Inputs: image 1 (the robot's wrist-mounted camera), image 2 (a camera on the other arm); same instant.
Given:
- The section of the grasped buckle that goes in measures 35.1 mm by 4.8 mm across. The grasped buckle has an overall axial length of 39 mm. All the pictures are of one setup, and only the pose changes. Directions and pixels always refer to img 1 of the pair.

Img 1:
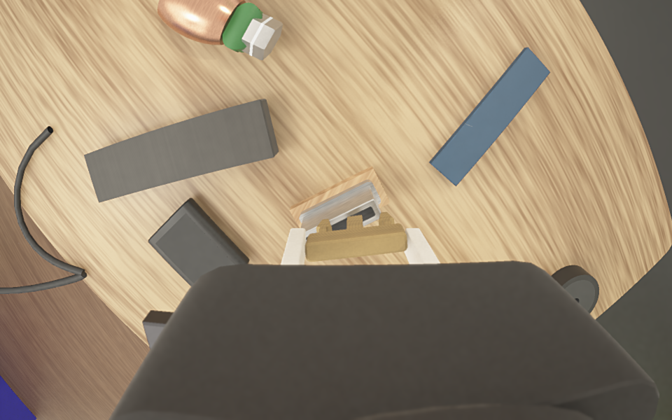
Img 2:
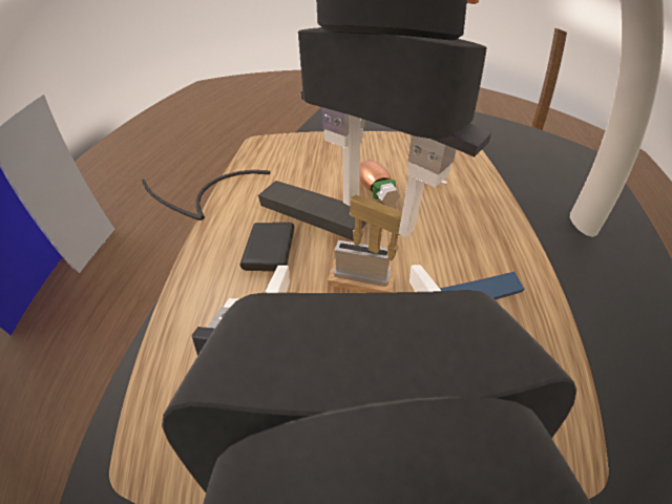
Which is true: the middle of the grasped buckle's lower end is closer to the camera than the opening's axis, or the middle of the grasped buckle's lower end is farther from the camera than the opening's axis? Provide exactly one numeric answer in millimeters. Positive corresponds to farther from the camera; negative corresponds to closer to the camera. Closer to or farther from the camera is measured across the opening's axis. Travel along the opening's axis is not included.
-3
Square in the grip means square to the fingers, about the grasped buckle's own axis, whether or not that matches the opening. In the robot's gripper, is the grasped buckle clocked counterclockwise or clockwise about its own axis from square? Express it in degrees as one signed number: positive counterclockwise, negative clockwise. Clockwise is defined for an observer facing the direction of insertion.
8
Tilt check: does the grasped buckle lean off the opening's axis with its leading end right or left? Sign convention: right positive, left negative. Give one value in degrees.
2
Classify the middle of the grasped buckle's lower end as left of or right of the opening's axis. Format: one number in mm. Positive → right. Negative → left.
7
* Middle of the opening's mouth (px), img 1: (340, 226)
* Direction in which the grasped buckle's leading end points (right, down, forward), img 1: [0.04, -0.24, 0.97]
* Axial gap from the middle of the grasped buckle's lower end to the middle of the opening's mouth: 1 mm

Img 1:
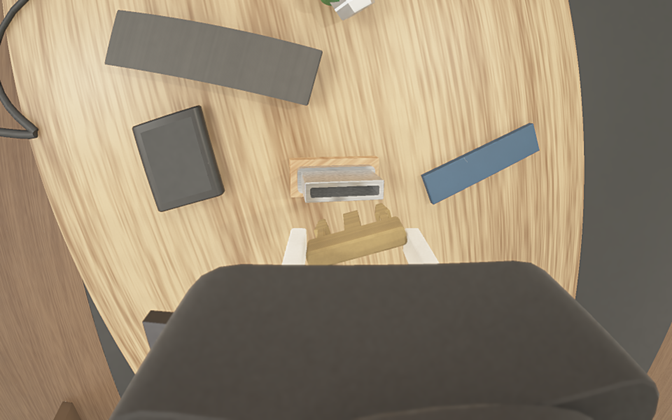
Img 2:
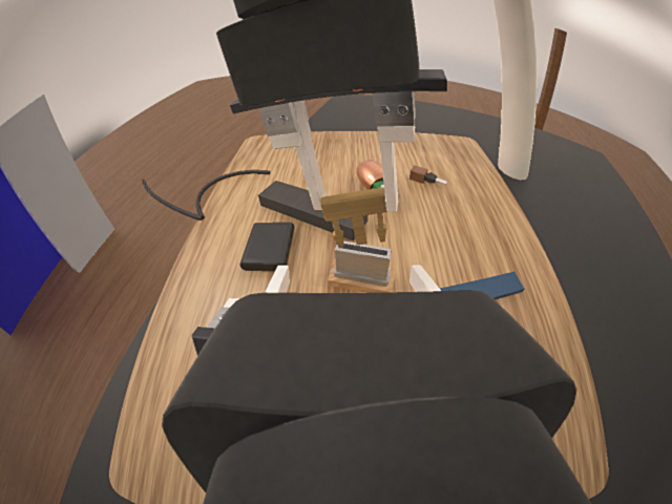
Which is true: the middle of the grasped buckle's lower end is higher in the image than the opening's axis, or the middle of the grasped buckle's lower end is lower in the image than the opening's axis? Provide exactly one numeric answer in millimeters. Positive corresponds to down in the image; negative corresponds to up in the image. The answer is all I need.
8
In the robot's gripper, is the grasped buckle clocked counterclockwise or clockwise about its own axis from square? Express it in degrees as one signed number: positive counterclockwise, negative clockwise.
16
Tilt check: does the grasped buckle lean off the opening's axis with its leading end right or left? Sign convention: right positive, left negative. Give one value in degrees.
9
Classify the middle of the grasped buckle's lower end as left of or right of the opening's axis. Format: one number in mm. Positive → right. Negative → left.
0
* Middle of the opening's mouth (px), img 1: (345, 191)
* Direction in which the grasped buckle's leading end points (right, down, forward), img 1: [-0.01, -0.31, 0.95]
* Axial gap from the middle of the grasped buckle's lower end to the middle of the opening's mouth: 15 mm
